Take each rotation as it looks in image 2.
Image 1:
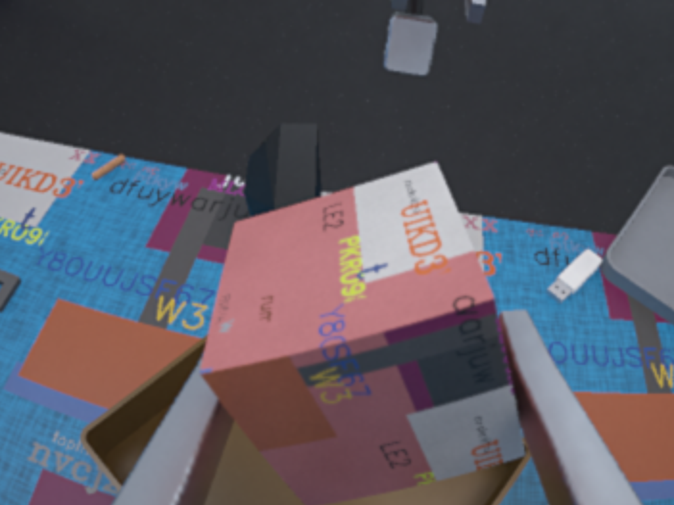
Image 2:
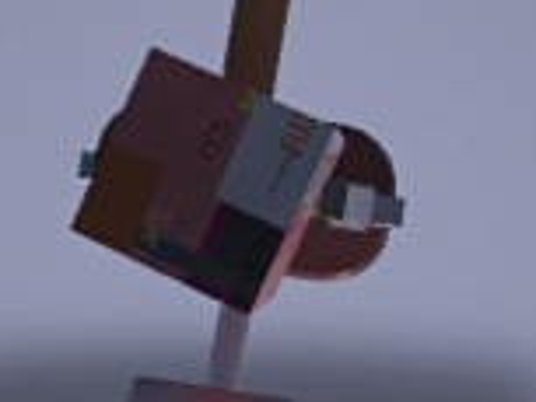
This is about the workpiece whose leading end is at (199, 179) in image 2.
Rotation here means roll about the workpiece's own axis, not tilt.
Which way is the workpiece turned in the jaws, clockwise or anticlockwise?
Clockwise

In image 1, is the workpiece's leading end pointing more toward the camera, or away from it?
Away

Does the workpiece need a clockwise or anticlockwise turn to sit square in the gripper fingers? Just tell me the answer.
Anticlockwise

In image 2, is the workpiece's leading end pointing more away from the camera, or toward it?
Toward
